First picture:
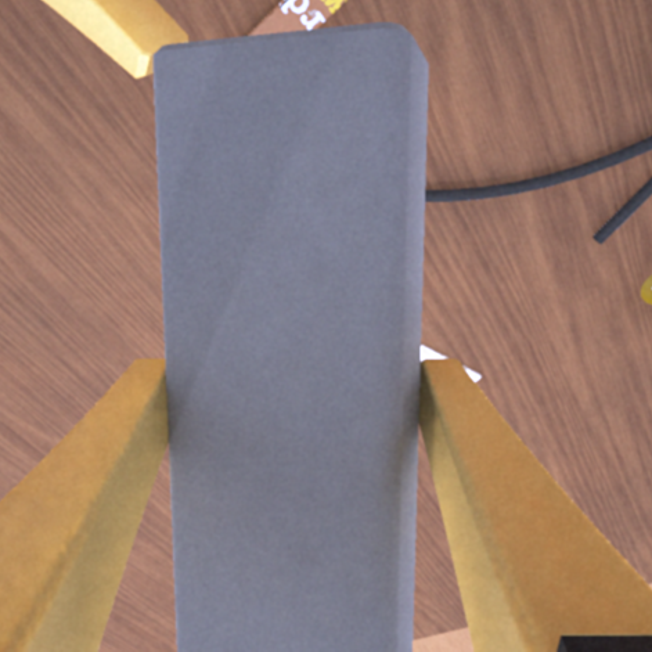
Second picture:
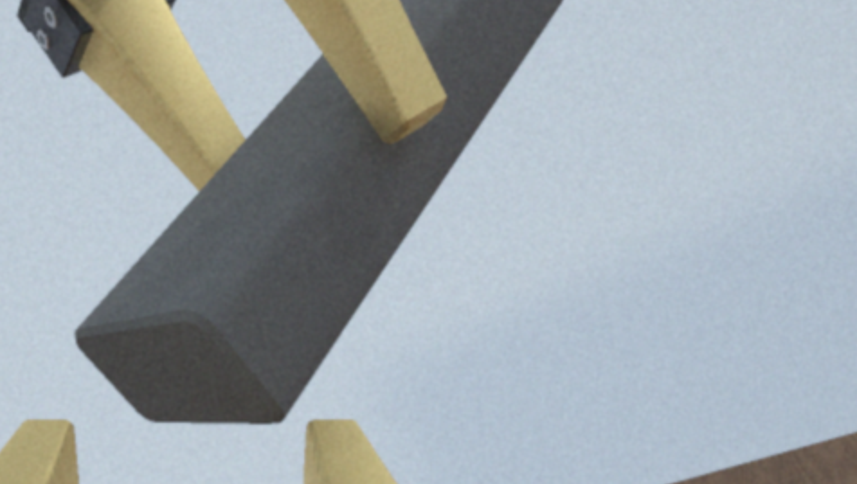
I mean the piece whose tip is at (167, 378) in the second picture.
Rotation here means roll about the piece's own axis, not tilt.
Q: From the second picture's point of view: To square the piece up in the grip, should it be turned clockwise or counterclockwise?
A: counterclockwise
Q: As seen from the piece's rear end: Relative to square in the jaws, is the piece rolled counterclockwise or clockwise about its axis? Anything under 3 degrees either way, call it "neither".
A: counterclockwise
